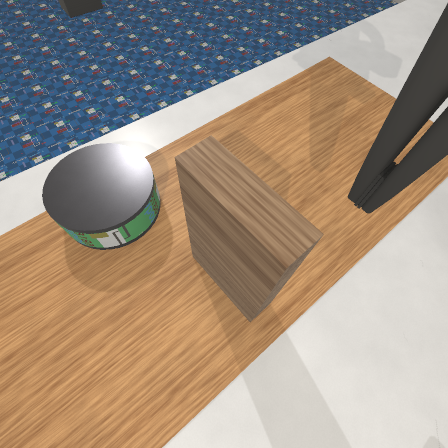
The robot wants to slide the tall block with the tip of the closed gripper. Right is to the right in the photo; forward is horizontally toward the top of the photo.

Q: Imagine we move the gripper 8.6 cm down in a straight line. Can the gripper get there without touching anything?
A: Yes
